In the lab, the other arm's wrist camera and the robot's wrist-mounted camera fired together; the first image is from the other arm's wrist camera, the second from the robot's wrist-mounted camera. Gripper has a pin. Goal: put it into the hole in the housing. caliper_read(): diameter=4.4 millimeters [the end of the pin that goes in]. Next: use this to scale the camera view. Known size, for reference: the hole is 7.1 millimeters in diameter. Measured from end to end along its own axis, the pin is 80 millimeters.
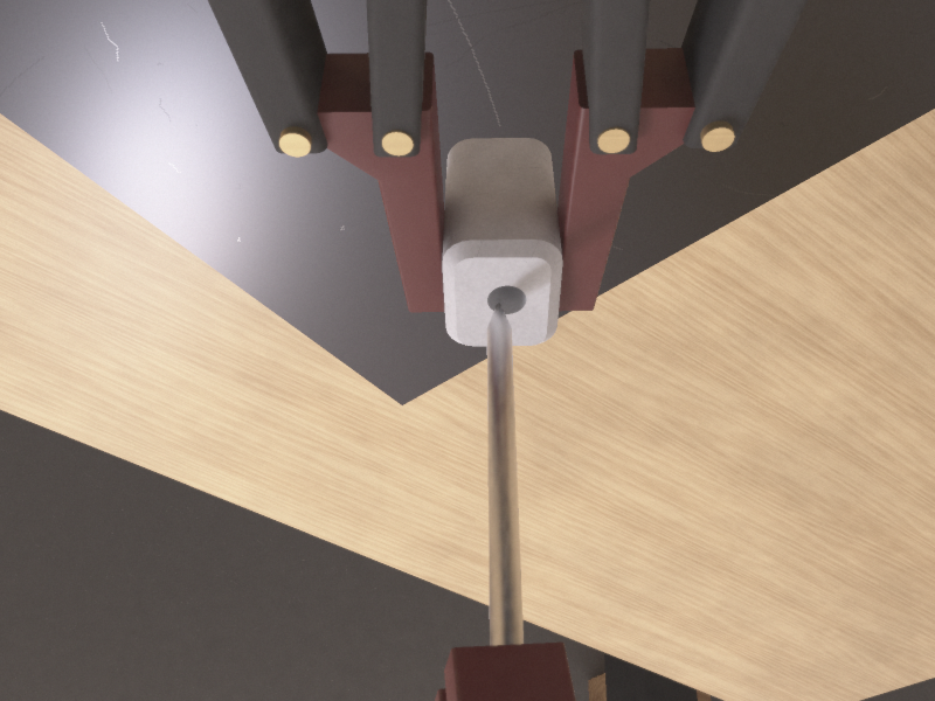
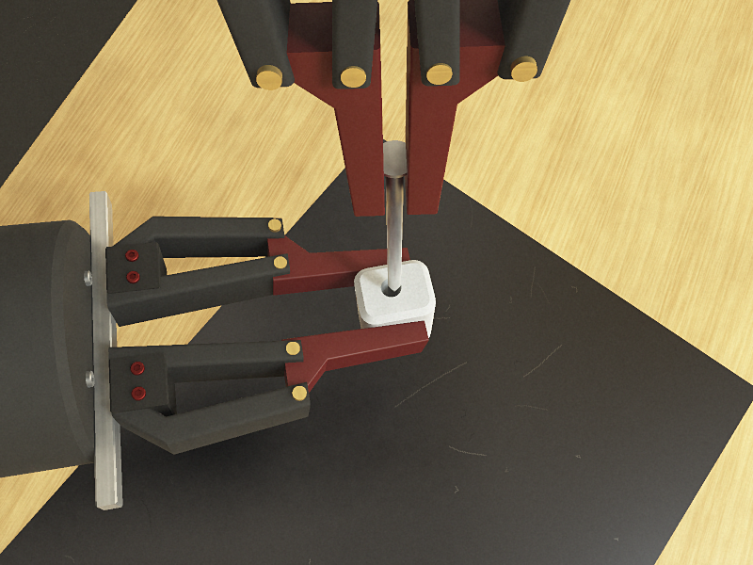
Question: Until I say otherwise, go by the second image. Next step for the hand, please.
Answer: Move the pin 1.1 mm to the left and 1.3 mm away from the viewer. Then guide it straight in.
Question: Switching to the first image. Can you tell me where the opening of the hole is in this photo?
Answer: [506, 300]
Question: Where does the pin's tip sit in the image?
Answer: [498, 304]
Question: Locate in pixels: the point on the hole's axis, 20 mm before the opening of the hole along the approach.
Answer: [509, 384]
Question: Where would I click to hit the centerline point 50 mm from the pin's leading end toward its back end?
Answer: [504, 551]
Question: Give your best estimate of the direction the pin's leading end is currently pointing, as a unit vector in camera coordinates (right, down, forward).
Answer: [0.01, -0.73, 0.68]
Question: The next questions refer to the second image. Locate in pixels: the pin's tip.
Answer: [394, 290]
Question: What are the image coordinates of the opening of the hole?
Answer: [391, 287]
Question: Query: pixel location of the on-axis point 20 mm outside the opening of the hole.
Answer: [391, 263]
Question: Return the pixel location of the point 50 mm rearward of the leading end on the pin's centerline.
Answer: [394, 221]
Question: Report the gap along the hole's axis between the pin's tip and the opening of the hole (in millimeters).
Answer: 0.2 mm
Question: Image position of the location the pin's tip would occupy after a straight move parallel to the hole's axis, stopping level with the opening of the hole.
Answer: [394, 291]
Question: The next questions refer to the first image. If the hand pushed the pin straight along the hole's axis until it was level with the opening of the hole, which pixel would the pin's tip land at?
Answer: [498, 303]
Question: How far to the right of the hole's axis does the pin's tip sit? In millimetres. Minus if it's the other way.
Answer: -1.5
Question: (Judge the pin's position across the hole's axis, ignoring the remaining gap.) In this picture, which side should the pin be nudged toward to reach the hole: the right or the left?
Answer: It should be nudged toward the right.
